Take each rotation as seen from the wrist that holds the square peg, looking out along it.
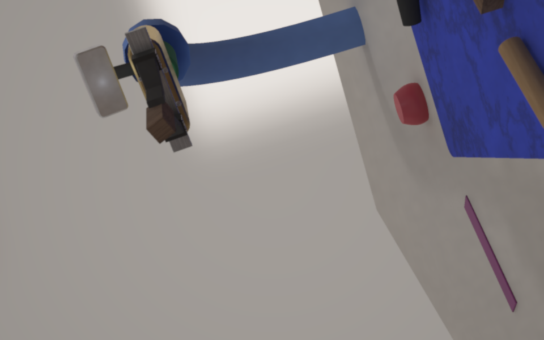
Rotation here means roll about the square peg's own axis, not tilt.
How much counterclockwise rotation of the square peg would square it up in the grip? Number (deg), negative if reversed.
19
